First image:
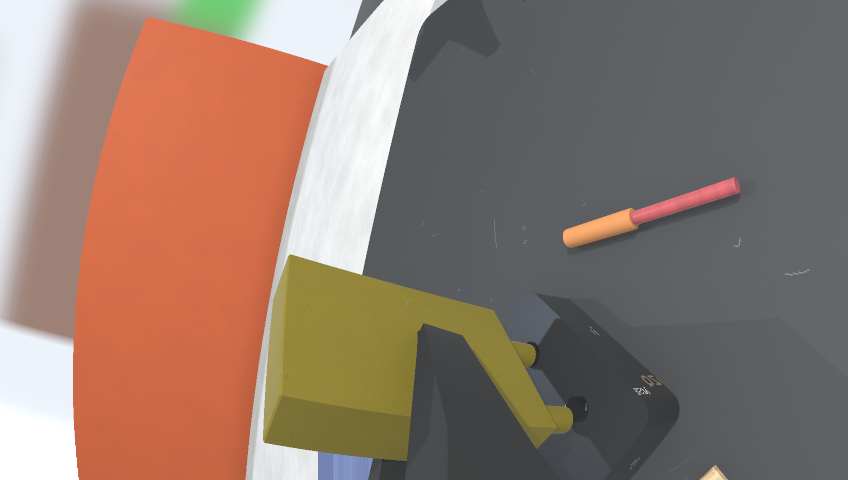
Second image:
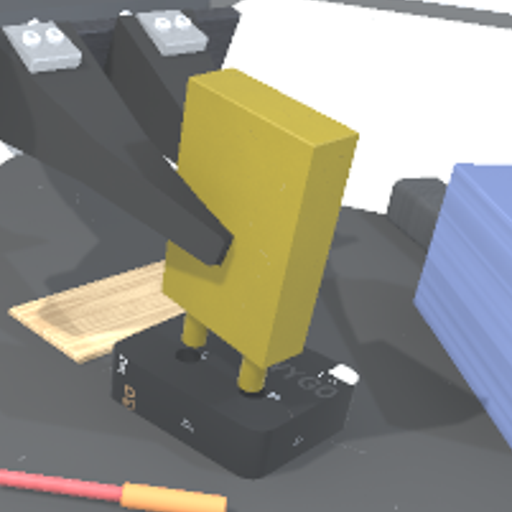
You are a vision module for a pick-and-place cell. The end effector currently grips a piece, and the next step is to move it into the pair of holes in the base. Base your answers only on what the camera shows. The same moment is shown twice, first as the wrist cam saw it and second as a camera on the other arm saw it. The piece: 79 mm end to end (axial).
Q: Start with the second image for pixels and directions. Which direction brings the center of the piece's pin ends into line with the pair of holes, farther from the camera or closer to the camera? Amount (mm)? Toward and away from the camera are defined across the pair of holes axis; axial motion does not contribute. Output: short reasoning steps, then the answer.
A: The second image: leading end at (221, 363), pair of holes at (219, 373)
The first image: leading end at (545, 386), pair of holes at (552, 380)
Let g be the gap along the axis, d the offset away from the second image's camera, and s the offset to the right in the second image
s ≈ 0.0 mm
In the second image it looks 3.1 mm out along the axis: 0.86 g + 0.5 d = 3.1
In the first image it looks 1.8 mm across the axis (down is positive): 1.0 d - 0.04 s = 1.8
Solving: g = 2.6 mm, d = 1.8 mm
Answer: Closer, 1.8 mm
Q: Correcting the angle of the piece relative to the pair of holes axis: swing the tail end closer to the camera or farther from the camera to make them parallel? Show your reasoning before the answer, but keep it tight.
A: If it were straight, the piece would be seen about 60° from end-on
It's seen about 55° from end-on
Its tail end leans 60 - 55 = 5° closer to the camera, so its leading end points farther from the camera
Answer: Farther
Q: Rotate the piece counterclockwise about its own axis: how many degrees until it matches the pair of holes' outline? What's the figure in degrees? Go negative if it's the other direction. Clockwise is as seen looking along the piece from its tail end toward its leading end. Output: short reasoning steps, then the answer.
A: Across its leading end, its midline runs from (186, 335) to (258, 392)
Matched to the pair of holes, that would run from (181, 337) to (263, 389)
So it's rolled about 7° clockwise
Answer: 7
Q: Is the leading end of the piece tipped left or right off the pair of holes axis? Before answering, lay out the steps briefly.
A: Leading end at (221, 363)
50 mm back along its center line: (250, 212)
If it were straight, that would be at (246, 204)
The difference has a component of 5.2 px right
At about 3.68 px/mm, that's 5.2 / 3.68 = 1.4 mm
Its tail end leans asin(1.4 / 50) = 2° that way, so its leading end points left
Answer: Left
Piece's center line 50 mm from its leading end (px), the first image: (393, 362)
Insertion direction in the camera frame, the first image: [0.87, 0.20, 0.44]
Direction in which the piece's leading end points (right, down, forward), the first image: [0.88, 0.28, 0.39]
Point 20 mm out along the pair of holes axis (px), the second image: (228, 314)
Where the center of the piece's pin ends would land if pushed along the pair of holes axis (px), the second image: (220, 370)
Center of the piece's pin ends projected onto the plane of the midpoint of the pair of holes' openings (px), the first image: (551, 386)
